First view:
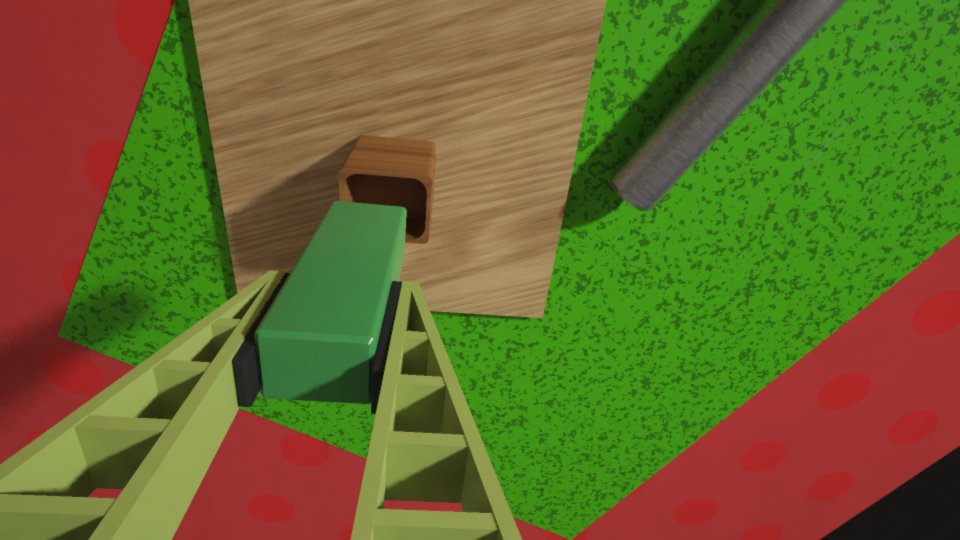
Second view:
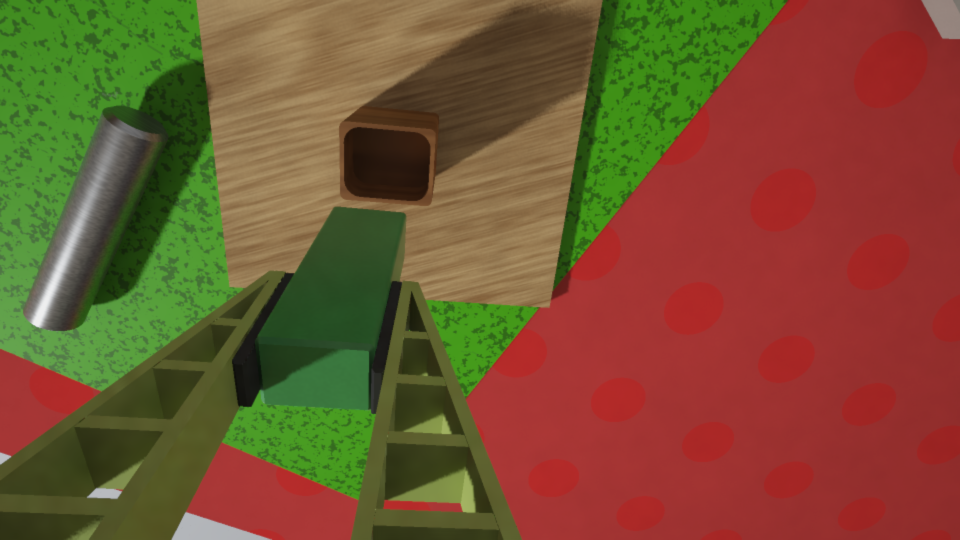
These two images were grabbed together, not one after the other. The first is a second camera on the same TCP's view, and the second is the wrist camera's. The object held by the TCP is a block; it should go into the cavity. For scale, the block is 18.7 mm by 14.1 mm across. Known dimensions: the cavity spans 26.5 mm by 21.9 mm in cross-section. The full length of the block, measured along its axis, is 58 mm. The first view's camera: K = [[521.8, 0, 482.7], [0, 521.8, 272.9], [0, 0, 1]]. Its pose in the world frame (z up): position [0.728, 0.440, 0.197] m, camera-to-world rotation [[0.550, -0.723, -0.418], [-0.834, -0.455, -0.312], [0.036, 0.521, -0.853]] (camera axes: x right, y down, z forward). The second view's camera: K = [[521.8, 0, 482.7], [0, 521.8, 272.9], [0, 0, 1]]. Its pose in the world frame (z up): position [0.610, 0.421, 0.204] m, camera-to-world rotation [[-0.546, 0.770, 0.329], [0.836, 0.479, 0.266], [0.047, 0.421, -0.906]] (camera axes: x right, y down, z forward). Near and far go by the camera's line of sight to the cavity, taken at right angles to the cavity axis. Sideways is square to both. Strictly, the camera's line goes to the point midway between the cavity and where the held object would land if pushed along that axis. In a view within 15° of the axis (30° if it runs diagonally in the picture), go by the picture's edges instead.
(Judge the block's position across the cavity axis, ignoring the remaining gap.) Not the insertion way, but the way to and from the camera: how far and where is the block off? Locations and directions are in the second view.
9 mm too far from the camera
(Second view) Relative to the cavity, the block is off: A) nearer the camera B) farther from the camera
B
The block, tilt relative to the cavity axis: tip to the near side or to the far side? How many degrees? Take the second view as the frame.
3° to the near side
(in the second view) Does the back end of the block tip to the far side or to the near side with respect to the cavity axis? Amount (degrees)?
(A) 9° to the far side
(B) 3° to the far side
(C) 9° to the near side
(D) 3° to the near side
B
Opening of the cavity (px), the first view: (385, 207)
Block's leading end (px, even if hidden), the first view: (369, 228)
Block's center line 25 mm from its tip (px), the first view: (352, 273)
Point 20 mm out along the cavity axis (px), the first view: (376, 236)
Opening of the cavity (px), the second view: (387, 165)
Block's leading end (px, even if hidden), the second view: (369, 233)
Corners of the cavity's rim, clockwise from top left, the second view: (343, 125), (431, 133), (427, 202), (344, 195)
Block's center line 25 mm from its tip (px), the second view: (352, 279)
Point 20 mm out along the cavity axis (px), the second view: (378, 182)
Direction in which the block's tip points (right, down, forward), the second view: [-0.04, -0.47, 0.88]
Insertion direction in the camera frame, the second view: [-0.05, -0.42, 0.91]
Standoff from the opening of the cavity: 34 mm
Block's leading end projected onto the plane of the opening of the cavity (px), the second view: (385, 195)
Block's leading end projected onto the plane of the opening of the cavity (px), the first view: (386, 179)
